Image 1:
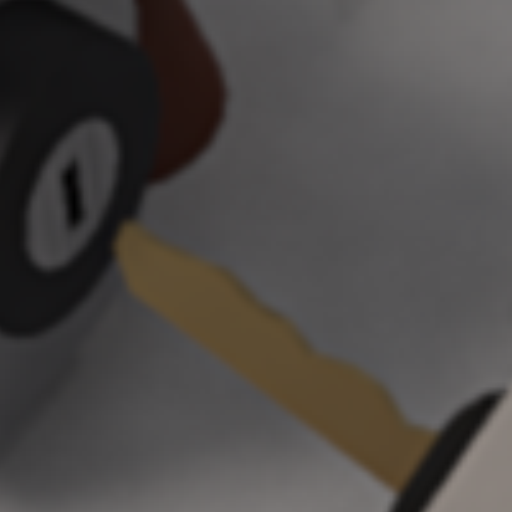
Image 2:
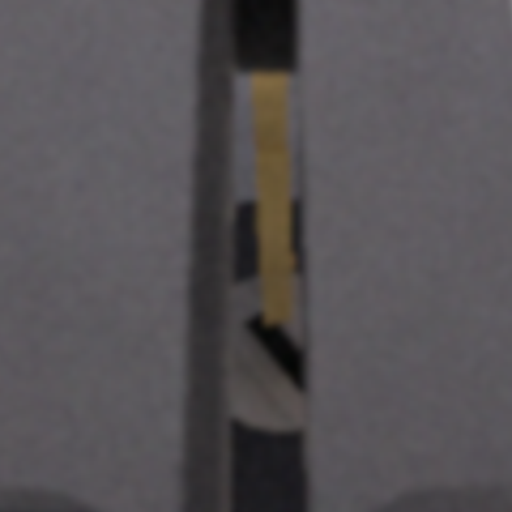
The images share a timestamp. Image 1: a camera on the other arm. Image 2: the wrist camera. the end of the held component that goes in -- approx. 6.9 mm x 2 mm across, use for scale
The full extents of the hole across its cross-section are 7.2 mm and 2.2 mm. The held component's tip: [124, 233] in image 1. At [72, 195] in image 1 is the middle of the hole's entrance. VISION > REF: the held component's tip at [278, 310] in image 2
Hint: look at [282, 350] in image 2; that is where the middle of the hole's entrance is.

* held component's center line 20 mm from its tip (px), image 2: [272, 133]
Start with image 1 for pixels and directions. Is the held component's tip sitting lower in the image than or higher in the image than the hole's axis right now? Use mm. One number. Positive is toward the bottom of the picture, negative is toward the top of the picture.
0.6
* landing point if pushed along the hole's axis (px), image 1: [72, 204]
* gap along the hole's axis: 5.5 mm
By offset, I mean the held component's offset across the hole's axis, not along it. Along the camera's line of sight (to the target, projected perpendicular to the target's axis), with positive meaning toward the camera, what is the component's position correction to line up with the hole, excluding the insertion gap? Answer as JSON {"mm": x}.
{"mm": 0.6}
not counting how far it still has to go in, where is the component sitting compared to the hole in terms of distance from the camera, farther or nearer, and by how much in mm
farther, 0.6 mm
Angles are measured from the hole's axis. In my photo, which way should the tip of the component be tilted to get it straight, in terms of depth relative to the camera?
Away from the camera
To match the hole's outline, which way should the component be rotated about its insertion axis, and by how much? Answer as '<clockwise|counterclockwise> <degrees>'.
counterclockwise 36
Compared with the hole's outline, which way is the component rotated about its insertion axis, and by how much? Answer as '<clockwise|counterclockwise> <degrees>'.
clockwise 36
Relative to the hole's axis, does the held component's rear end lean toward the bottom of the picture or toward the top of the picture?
down
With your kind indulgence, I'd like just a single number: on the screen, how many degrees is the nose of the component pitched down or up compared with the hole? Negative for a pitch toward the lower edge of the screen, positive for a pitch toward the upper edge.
+7°
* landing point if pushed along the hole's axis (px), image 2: [277, 341]
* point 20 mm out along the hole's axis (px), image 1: [265, 304]
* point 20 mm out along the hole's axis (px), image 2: [286, 226]
